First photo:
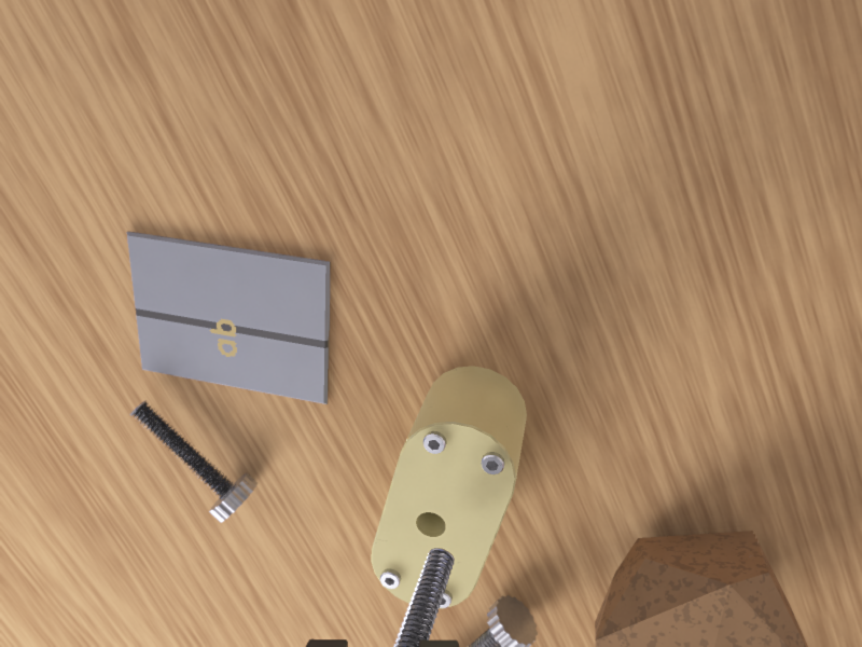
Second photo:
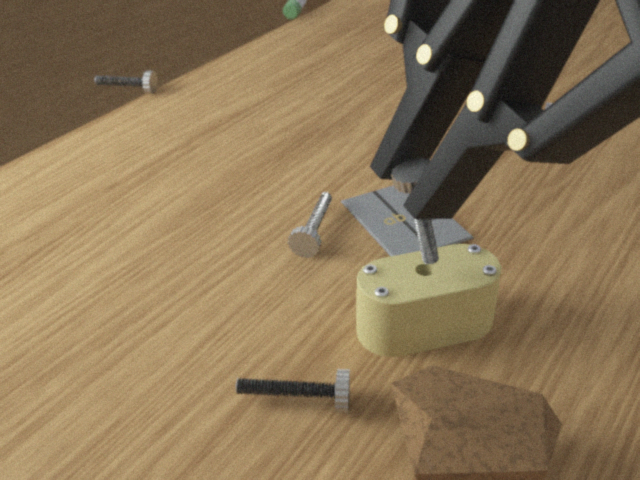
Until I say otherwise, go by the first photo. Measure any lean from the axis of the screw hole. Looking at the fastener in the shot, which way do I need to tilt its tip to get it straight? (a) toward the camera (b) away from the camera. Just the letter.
b
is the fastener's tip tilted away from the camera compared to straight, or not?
no
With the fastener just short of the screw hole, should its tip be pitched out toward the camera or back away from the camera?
Back away from the camera
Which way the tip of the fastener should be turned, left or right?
It should be turned to the left.
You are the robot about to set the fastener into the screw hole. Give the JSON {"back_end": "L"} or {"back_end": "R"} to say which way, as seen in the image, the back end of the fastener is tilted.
{"back_end": "L"}
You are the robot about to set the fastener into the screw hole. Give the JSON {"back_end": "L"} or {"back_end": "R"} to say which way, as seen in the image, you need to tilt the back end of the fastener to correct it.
{"back_end": "R"}
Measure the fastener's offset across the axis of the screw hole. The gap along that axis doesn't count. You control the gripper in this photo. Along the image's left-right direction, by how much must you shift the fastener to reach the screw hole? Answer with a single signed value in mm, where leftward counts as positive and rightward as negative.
+4 mm
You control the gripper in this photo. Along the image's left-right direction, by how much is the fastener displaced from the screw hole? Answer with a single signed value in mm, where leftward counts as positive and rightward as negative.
-4 mm
